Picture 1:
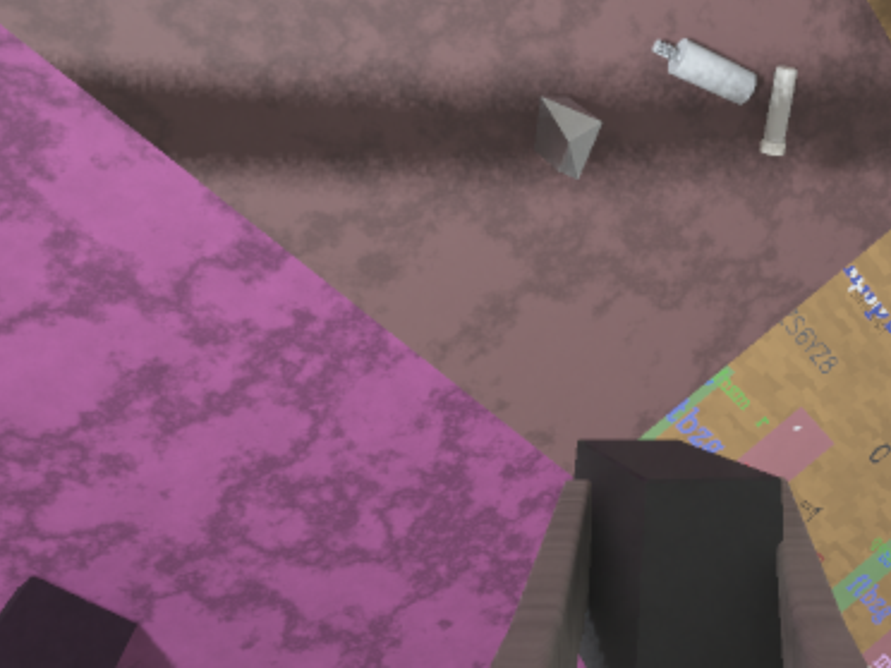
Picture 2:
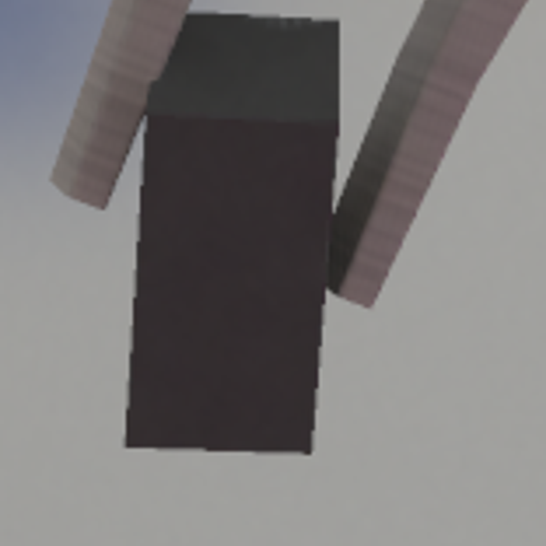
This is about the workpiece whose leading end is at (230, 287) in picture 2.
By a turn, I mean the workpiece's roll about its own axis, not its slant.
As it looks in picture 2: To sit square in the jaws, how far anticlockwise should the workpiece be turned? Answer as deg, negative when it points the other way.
-21
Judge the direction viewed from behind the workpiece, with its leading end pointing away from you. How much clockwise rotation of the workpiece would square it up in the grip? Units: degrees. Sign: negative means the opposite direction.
-21
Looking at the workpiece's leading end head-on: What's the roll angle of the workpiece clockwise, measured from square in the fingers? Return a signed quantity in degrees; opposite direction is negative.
-21
